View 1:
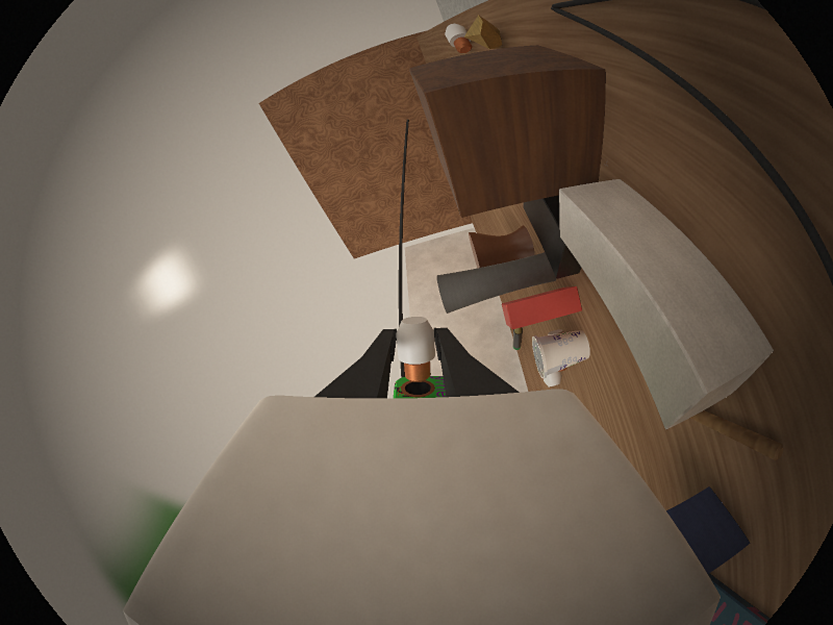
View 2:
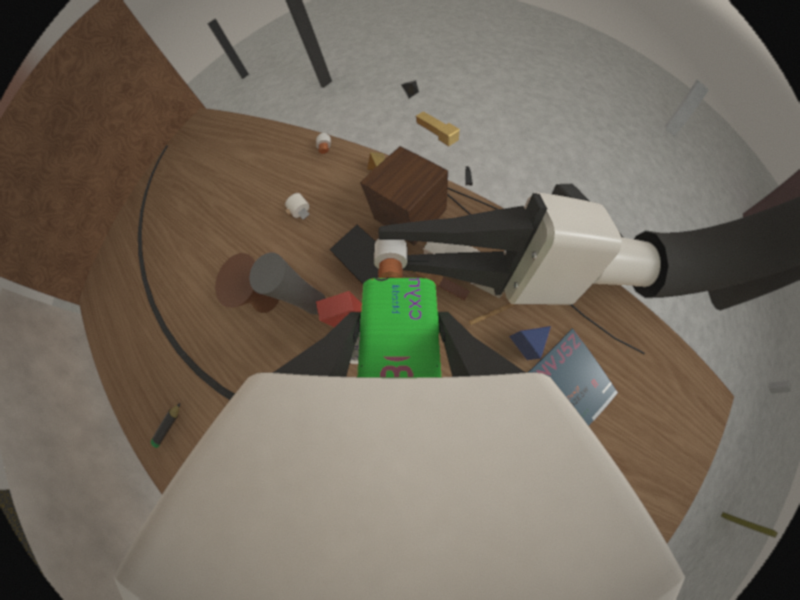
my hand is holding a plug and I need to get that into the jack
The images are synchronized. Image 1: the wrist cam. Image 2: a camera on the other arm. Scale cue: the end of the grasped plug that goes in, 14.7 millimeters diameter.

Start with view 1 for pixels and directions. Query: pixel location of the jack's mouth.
[417, 387]
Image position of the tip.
[418, 378]
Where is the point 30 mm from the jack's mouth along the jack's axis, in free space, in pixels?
[416, 340]
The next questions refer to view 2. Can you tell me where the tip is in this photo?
[390, 281]
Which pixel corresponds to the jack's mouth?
[390, 290]
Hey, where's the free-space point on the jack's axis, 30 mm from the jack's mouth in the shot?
[391, 251]
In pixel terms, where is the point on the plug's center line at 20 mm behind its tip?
[390, 255]
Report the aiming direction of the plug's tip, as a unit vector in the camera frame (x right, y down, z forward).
[0.02, 0.89, -0.46]
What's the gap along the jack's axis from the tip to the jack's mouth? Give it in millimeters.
7 mm
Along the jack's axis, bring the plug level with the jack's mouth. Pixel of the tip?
[390, 290]
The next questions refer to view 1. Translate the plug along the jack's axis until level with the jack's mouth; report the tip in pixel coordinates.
[418, 387]
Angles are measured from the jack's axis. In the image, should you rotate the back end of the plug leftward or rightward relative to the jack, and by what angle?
Rightward, 2.4°
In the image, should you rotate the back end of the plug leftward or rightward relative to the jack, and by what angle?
Rightward, 2.4°
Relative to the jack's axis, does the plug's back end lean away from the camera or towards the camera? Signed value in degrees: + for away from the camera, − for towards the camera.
0.9
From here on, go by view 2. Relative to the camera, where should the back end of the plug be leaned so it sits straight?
Away from the camera
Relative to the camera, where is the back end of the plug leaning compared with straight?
Toward the camera
